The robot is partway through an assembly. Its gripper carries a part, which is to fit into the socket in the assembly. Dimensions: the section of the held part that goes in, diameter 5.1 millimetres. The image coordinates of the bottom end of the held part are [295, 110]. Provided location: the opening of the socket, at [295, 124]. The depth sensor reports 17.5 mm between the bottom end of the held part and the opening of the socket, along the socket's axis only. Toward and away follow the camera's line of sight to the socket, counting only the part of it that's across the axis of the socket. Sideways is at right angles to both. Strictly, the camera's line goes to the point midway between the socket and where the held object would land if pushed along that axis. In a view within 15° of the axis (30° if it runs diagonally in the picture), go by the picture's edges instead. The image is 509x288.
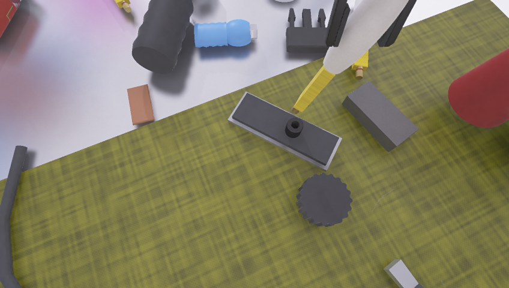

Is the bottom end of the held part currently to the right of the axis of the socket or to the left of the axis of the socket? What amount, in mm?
3 mm left
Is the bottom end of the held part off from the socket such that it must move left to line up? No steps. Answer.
No
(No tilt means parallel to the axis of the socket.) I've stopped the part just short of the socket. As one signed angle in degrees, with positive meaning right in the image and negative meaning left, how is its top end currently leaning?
11°
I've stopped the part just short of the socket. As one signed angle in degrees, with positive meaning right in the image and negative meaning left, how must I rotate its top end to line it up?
-11°
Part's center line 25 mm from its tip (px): [313, 88]
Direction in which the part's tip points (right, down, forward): [-0.20, 0.32, 0.93]
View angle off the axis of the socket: 27°
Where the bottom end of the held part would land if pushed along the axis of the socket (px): [291, 122]
